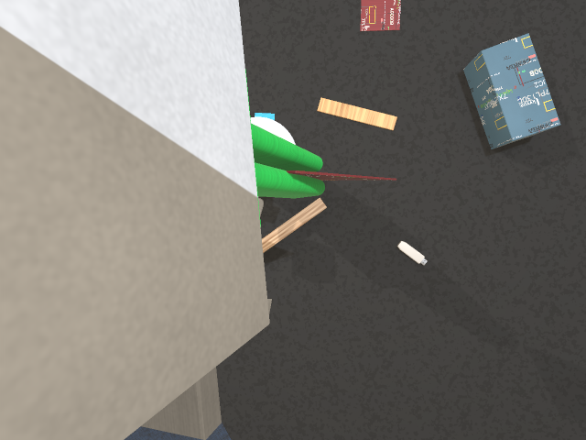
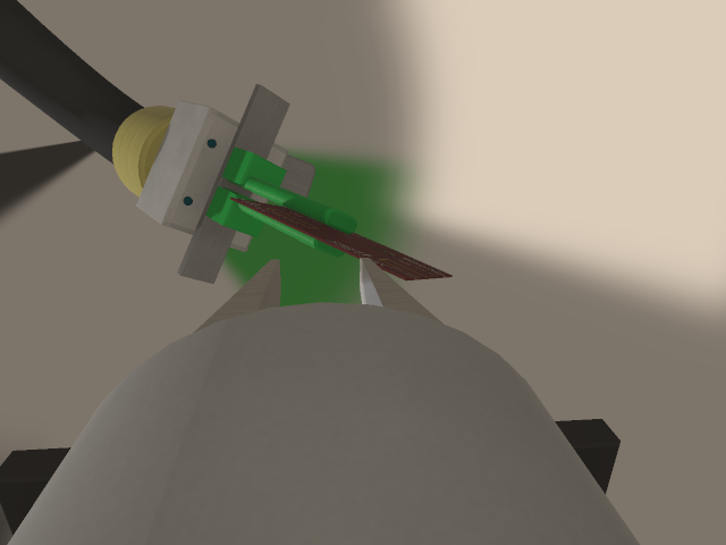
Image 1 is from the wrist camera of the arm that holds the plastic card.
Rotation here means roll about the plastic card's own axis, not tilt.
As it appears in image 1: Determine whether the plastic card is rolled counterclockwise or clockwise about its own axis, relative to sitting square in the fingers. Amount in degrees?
Clockwise, 8 degrees

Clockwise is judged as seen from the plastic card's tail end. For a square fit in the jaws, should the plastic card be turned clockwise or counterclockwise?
Counterclockwise

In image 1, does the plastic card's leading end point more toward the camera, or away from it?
Away

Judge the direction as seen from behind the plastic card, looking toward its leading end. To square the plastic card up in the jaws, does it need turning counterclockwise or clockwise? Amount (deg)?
Counterclockwise, 8 degrees
